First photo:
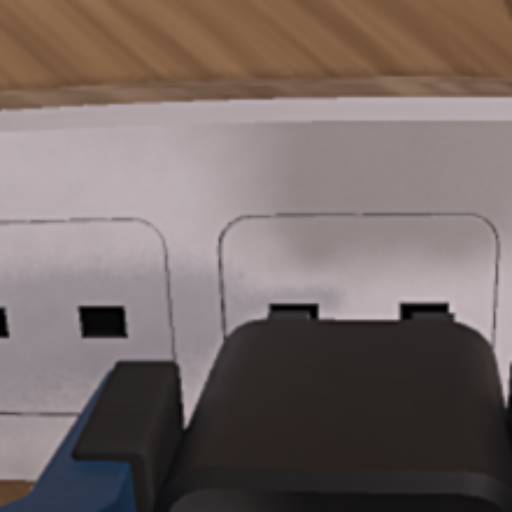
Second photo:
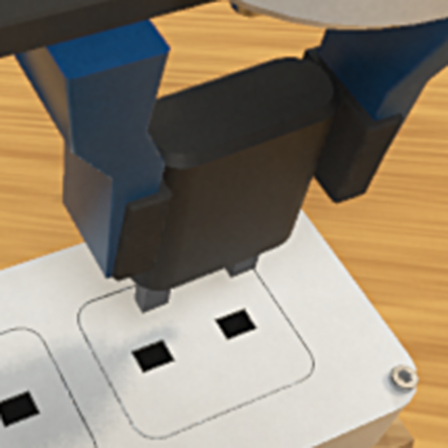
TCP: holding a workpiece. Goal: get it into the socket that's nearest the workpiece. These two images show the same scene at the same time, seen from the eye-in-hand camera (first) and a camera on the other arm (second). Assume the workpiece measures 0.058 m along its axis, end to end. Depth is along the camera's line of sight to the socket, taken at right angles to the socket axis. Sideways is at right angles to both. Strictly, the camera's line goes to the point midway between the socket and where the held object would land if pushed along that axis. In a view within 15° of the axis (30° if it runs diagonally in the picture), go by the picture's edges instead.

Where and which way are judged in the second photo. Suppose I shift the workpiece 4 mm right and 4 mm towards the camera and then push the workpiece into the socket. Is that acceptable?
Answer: No. Swing the workpiece's back end 2.4° right and 2.3° away from the camera, pivoting on its tip. Then make that move, and slide it straight in.
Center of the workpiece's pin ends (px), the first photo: (361, 322)
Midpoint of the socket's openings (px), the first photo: (359, 319)
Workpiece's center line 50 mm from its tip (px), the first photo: (343, 504)
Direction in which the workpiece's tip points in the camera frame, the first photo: [0.08, -0.36, 0.93]
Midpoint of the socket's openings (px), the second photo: (195, 339)
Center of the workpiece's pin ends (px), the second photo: (195, 284)
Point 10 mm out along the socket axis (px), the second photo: (203, 316)
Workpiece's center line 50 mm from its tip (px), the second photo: (232, 133)
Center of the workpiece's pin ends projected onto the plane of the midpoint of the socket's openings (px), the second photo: (183, 320)
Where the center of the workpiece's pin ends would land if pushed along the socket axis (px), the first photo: (359, 288)

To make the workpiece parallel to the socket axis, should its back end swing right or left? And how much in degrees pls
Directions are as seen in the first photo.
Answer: Right, 3.3°

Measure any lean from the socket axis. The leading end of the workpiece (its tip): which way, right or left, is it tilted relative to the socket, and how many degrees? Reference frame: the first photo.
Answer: Right, 3.3°

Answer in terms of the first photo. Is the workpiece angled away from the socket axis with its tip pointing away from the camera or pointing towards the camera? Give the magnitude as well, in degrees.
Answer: Away, 0.2°
